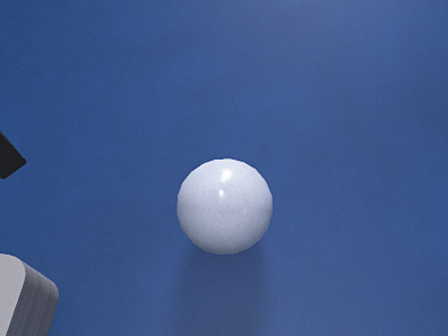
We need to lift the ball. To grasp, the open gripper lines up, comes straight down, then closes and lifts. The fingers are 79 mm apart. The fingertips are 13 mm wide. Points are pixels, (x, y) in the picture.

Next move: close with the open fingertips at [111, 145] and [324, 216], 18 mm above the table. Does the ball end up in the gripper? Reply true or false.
true
